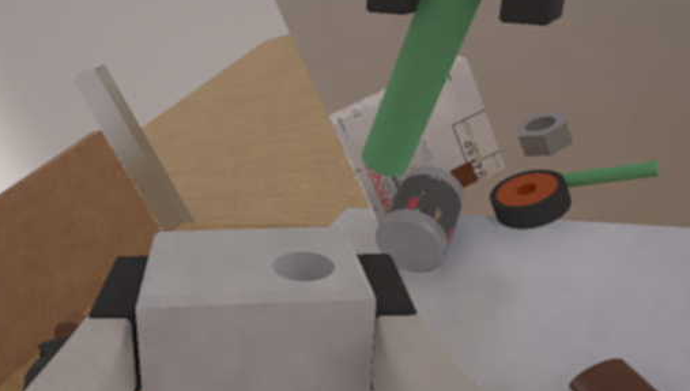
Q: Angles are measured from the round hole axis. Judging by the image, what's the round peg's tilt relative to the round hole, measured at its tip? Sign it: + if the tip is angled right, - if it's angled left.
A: -14.9°

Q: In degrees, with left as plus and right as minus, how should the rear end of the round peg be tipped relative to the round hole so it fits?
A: +14.9°

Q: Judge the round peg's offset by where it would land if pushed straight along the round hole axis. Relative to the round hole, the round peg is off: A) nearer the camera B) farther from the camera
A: B

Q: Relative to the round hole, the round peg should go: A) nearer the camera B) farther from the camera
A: A

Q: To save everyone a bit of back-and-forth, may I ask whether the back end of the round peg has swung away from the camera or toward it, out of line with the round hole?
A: Toward

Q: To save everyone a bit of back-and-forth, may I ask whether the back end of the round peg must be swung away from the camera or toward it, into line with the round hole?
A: Away

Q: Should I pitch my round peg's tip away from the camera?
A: No.

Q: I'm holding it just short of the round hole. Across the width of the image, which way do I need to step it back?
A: To the left.

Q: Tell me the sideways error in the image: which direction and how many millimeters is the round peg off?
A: Right, 12.7 mm

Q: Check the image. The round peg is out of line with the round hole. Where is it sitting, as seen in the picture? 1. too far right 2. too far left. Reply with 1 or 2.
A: 1
